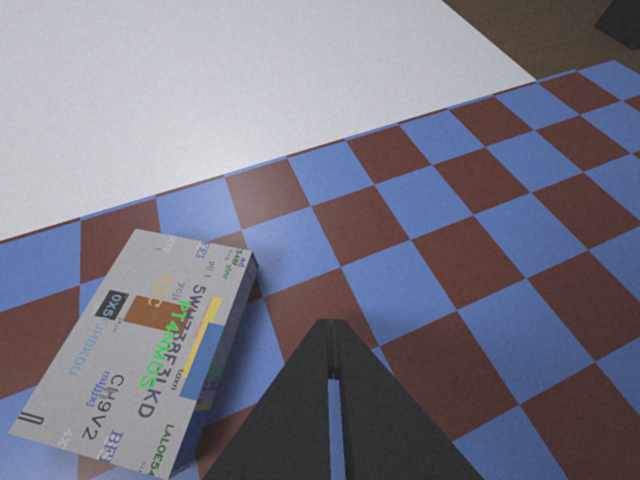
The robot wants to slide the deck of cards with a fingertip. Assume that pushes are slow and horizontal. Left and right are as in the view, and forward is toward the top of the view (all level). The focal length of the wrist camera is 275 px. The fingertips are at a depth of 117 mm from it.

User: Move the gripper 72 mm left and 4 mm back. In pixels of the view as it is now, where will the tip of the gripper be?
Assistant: [160, 332]

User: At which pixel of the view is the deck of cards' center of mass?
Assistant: [159, 332]

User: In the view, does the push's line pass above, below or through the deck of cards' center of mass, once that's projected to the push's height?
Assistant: Through it

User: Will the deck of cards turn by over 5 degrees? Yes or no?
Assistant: No

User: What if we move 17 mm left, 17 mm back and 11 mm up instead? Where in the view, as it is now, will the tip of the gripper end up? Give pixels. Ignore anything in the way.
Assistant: [284, 363]

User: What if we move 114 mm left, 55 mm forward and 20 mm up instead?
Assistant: [83, 192]

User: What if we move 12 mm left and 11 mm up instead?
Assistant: [301, 317]
